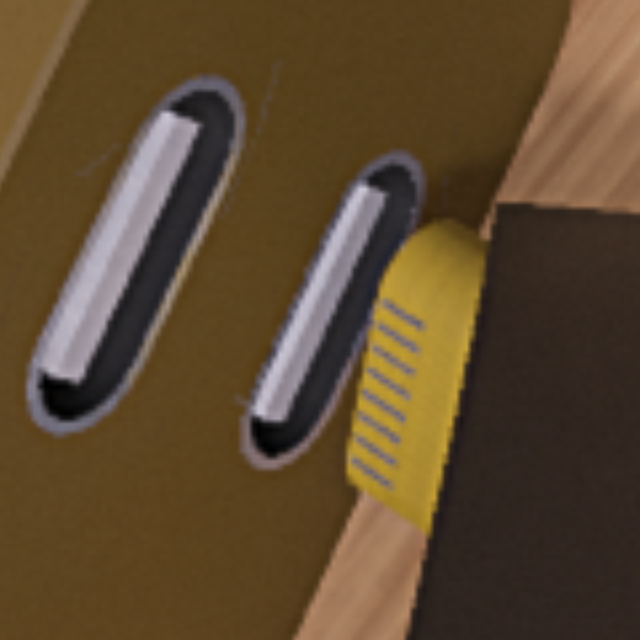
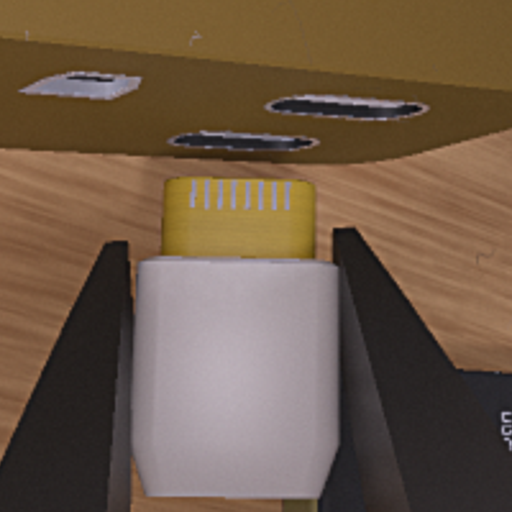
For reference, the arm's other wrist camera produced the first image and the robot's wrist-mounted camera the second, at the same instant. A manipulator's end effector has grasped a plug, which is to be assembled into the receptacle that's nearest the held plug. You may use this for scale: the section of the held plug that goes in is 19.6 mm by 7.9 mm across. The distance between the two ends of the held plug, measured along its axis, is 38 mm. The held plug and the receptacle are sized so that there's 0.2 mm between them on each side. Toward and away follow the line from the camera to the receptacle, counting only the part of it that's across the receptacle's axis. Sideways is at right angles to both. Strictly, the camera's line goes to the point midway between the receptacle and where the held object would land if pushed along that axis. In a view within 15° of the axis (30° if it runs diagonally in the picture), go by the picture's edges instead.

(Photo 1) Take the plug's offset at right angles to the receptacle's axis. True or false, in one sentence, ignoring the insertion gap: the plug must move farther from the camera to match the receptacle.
False, it must not move farther from the camera.
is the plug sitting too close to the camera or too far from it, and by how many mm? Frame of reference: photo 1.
too far from the camera, 0.8 mm
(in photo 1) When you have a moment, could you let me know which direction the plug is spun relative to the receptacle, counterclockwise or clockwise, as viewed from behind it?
Counterclockwise
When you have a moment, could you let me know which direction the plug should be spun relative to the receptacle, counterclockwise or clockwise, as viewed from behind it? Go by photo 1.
Clockwise
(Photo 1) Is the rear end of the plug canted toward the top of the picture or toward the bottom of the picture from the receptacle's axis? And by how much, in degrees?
5° down
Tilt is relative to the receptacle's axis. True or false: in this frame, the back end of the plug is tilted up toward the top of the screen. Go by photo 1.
False
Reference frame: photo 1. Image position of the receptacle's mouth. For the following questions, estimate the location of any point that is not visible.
(335, 310)
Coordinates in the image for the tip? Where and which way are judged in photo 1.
(403, 353)
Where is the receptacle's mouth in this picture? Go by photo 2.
(245, 141)
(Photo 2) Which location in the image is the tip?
(240, 183)
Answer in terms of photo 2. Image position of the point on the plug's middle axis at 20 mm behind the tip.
(236, 344)
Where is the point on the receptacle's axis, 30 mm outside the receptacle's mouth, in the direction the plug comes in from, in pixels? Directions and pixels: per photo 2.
(257, 383)
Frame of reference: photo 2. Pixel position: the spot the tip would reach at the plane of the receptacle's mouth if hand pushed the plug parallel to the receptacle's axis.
(238, 142)
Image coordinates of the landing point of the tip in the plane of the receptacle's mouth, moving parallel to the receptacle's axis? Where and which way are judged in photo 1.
(337, 319)
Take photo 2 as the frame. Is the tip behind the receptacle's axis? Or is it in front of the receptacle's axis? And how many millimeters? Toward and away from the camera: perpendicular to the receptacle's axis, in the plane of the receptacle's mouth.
0.3 mm behind
